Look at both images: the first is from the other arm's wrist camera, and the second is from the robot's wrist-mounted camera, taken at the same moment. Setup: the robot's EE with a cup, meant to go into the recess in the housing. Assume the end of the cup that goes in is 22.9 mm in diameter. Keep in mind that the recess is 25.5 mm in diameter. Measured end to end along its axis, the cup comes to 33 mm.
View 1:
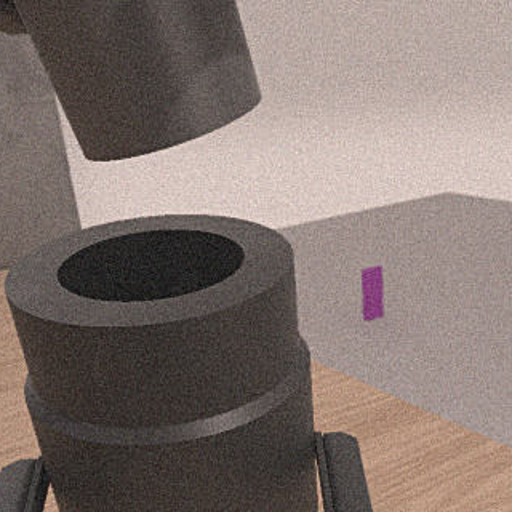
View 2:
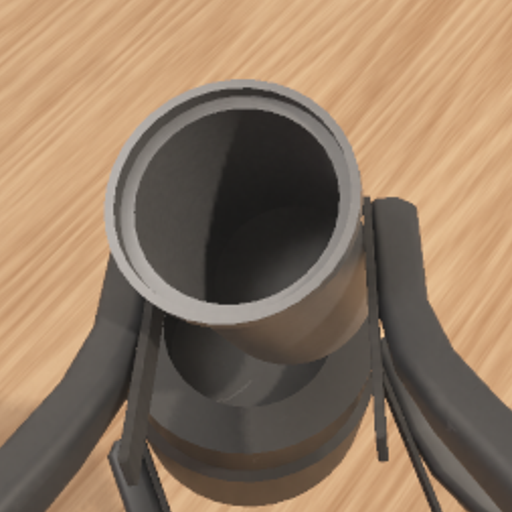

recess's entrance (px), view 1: (152, 262)
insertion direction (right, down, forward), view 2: [-0.15, 0.38, 0.91]

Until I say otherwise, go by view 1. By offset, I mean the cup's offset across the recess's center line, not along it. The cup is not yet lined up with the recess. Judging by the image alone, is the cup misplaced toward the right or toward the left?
Toward the right

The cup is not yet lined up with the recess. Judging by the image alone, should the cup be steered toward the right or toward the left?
Toward the left
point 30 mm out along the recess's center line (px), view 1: (108, 13)
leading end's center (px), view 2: (292, 281)
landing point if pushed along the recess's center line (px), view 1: (192, 264)
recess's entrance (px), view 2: (250, 323)
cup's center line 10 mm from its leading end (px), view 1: (140, 36)
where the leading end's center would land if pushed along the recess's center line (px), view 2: (290, 321)
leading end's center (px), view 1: (172, 124)

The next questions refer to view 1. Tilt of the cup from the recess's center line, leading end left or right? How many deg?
13° right
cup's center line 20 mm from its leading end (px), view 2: (259, 235)
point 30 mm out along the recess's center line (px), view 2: (245, 249)

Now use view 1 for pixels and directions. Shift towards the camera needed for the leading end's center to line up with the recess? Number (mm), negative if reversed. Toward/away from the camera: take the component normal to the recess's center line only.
-3

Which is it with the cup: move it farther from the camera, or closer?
Move it farther from the camera, 3 mm.

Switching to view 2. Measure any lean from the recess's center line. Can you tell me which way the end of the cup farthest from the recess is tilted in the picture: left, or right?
Left

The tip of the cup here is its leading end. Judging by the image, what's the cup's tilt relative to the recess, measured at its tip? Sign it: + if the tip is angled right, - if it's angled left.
12°
